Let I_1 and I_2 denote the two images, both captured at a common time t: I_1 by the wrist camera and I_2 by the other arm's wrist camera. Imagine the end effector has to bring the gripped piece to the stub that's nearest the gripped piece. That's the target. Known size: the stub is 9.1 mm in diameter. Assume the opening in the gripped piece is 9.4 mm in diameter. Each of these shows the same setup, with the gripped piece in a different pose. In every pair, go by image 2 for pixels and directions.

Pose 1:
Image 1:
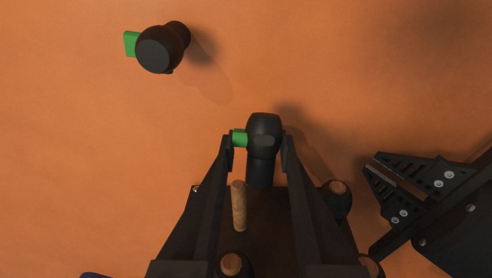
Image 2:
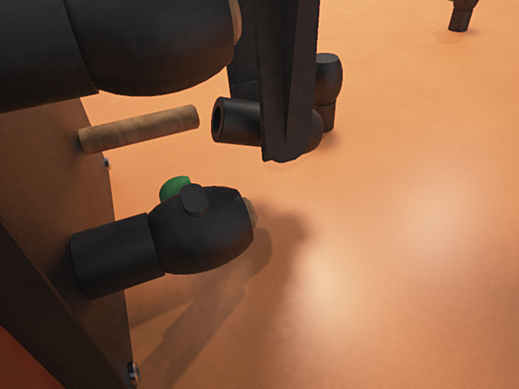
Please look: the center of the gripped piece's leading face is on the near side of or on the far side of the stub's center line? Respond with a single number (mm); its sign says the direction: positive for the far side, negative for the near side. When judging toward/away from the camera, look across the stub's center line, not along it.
-12.1
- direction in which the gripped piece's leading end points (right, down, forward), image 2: [-0.92, -0.04, -0.40]

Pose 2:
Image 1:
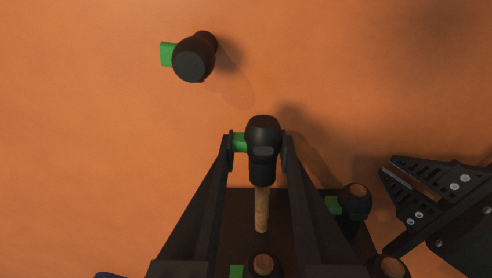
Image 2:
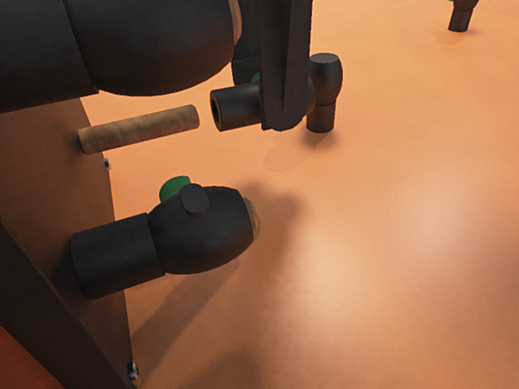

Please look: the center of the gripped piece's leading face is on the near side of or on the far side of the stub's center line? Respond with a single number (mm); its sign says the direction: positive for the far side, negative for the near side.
0.1
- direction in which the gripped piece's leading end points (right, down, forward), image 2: [-0.93, 0.25, -0.27]

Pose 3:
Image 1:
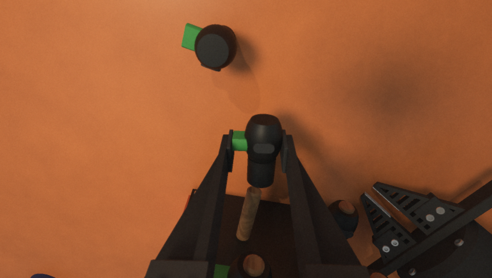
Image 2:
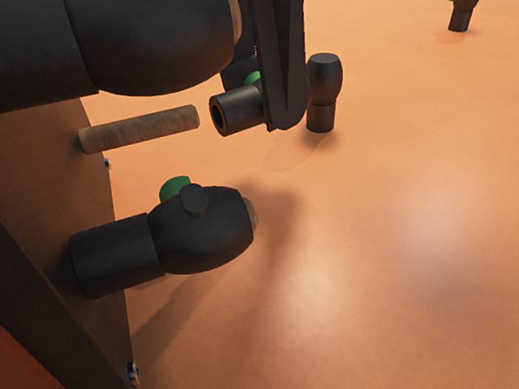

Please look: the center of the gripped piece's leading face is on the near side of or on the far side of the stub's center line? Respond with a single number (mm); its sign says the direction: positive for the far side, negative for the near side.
-0.9
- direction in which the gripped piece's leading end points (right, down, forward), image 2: [-0.86, 0.37, -0.35]

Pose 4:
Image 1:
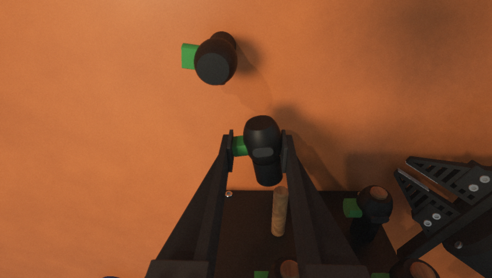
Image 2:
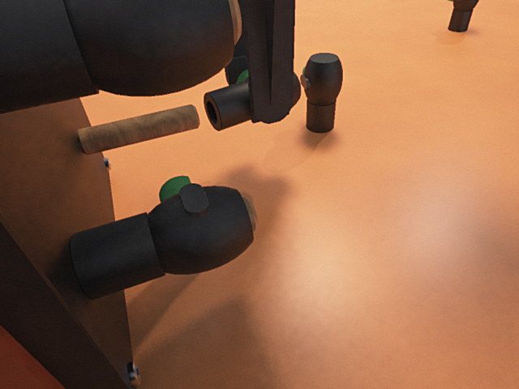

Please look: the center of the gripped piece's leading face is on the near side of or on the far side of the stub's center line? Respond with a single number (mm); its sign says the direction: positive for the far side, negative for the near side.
8.0
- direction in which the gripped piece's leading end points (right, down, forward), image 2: [-0.85, 0.38, -0.36]

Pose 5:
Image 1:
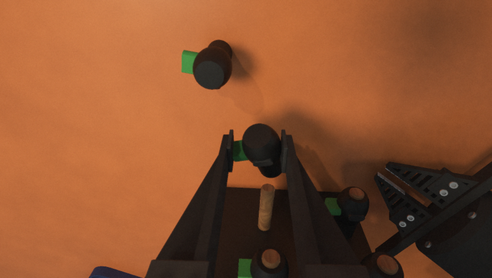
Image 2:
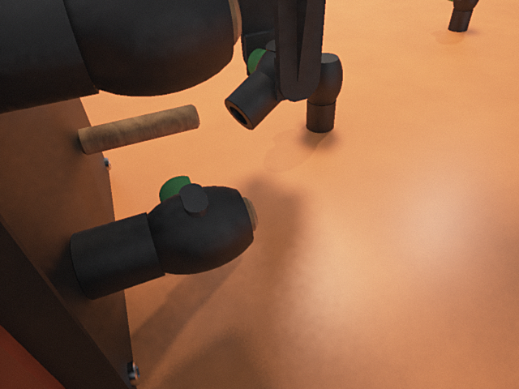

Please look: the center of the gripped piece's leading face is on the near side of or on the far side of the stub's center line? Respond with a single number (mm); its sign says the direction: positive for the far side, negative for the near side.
0.5
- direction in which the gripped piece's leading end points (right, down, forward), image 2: [-0.68, 0.72, -0.15]
